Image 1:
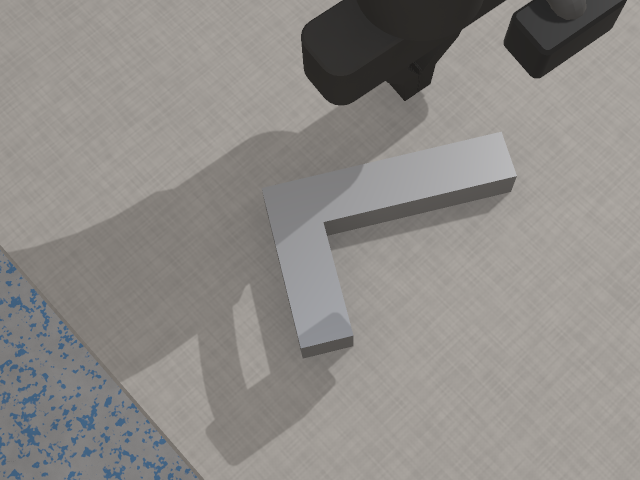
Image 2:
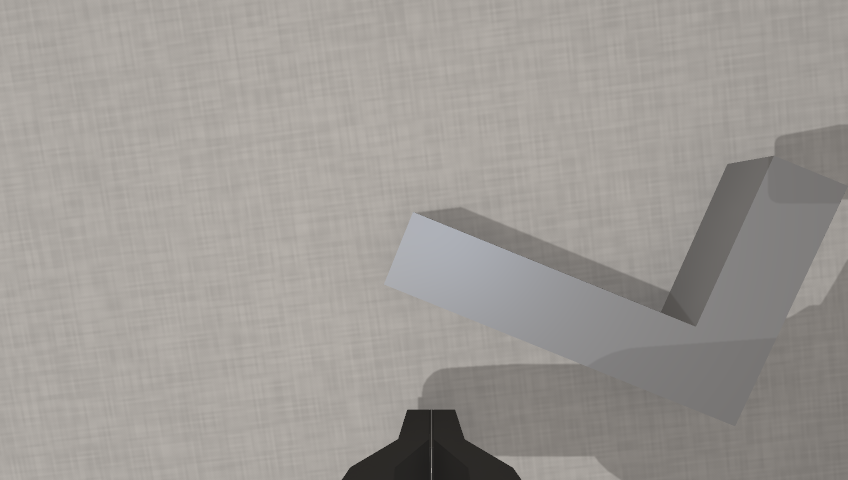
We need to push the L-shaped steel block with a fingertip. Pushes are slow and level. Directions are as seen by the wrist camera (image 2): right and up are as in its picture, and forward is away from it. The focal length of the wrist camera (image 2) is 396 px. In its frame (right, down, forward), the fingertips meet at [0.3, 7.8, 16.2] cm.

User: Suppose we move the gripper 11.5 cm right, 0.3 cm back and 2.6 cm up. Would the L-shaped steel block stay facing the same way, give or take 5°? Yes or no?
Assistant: No
